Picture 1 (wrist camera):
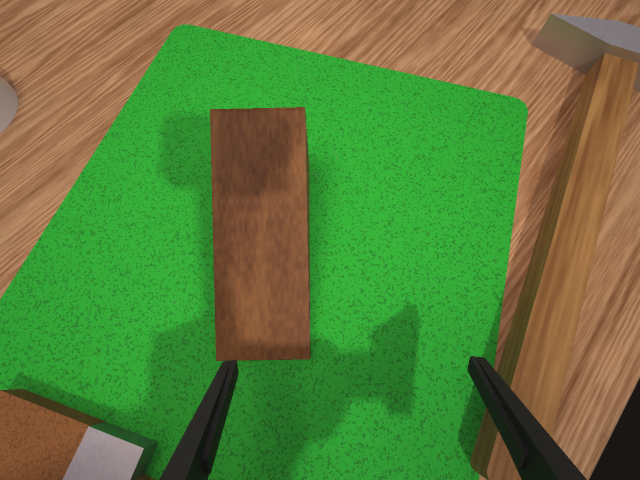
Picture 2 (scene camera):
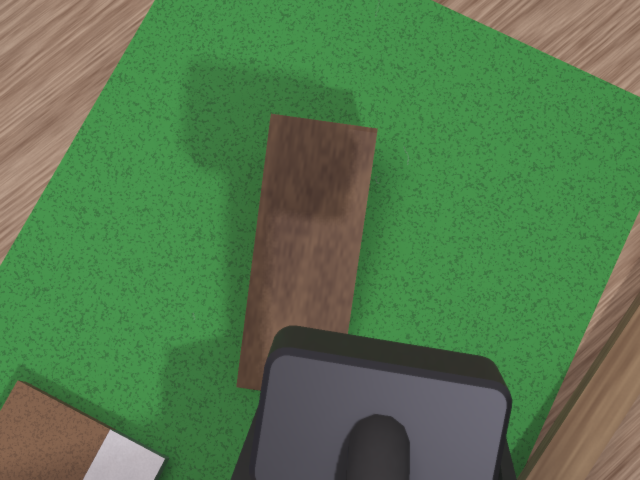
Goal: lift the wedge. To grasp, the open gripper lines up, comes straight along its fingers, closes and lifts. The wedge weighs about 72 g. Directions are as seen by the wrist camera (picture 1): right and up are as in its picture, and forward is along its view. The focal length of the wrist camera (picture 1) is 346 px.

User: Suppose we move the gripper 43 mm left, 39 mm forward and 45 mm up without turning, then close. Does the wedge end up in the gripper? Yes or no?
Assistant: Yes

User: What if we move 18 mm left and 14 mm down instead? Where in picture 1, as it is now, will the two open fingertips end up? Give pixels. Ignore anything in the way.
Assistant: [190, 403] and [420, 400]

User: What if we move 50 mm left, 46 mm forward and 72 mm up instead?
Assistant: [159, 189] and [327, 185]
